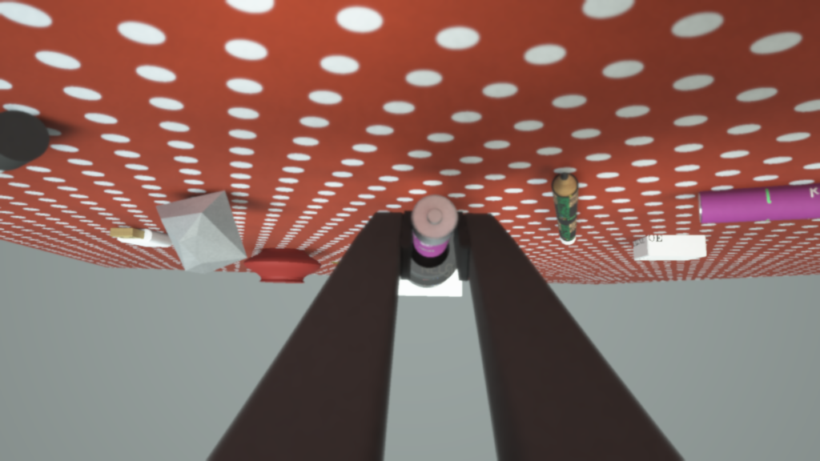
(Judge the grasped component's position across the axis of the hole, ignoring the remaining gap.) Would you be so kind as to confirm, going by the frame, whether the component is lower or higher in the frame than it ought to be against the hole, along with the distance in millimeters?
Higher, 1.4 mm
